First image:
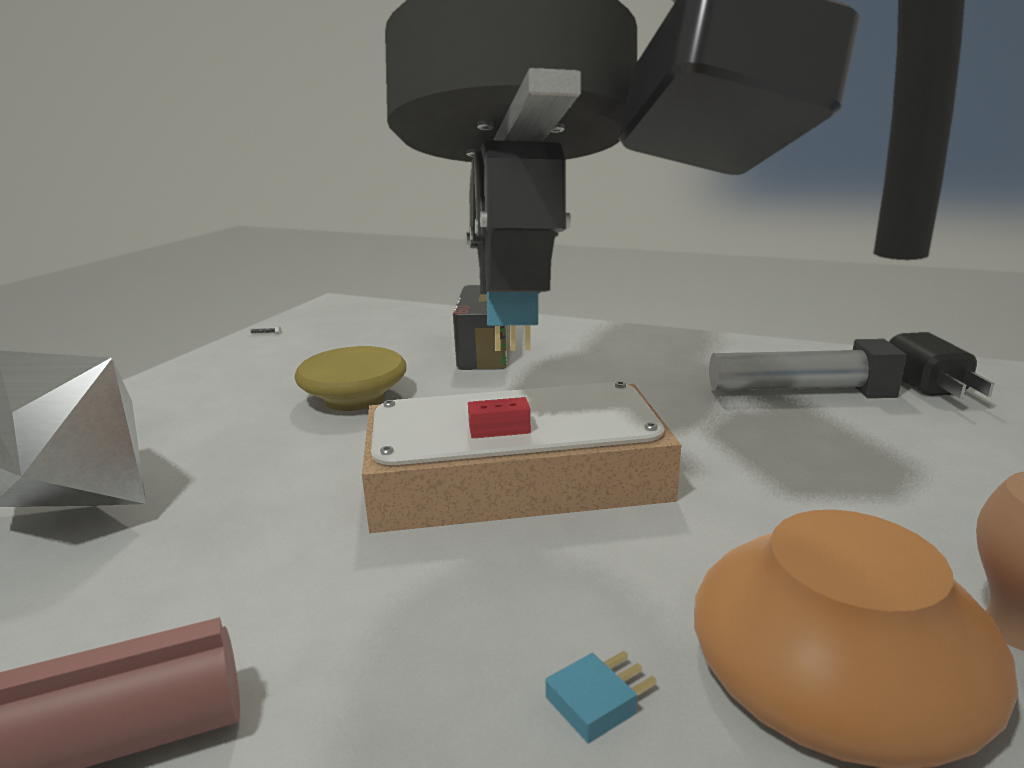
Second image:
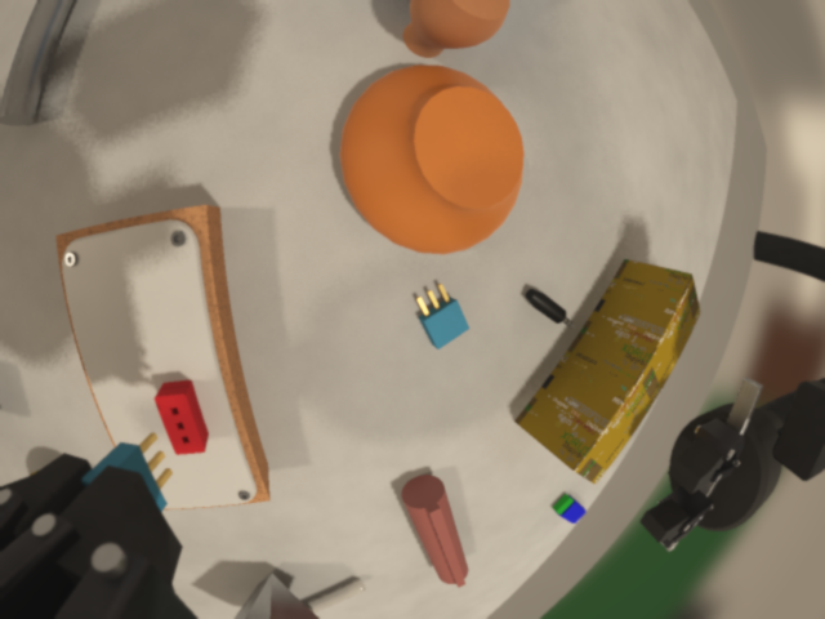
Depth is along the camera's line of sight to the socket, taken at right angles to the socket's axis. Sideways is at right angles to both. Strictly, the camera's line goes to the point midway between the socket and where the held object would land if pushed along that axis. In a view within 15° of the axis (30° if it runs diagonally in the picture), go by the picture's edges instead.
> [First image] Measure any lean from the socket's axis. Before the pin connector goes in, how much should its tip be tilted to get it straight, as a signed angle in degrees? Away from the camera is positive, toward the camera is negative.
+18°
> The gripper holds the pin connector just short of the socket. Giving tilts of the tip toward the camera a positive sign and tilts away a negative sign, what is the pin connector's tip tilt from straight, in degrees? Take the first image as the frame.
+18°
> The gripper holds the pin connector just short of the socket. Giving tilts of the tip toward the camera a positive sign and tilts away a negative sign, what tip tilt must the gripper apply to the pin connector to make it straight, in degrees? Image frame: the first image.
-18°
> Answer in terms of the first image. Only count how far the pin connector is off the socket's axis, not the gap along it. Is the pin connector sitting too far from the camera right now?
No
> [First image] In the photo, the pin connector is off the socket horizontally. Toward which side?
The right side
